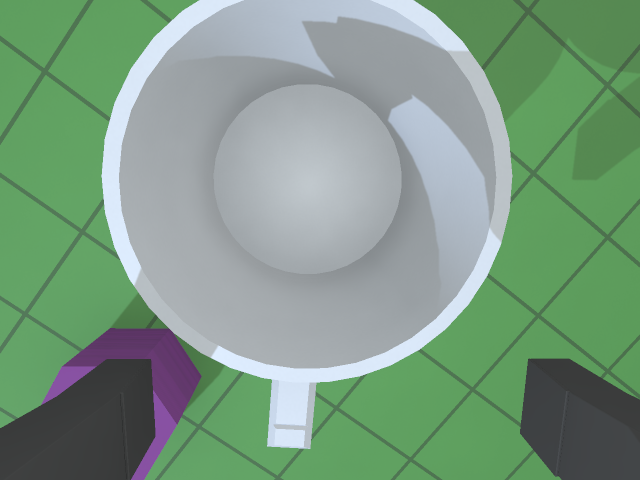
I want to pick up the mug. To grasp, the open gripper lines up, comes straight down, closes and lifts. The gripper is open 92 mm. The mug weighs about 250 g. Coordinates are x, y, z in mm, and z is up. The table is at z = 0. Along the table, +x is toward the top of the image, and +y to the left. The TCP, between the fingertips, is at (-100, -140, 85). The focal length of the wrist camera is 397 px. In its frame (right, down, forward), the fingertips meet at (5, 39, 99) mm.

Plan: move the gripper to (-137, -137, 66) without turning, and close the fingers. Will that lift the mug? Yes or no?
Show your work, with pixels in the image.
Open fingertips: (177, 472) and (472, 469)
Their height above the table: 66 mm
Way in: clear.
Between the pads: nothing. They close 5 mm to the side of it.
Answer: No

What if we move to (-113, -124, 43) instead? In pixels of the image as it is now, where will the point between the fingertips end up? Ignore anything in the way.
(286, 363)

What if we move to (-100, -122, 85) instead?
(270, 398)

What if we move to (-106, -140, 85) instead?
(341, 418)

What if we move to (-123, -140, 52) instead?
(332, 404)

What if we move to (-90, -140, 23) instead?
(328, 285)

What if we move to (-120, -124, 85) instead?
(278, 470)

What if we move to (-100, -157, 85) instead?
(411, 395)

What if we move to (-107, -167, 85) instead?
(446, 420)
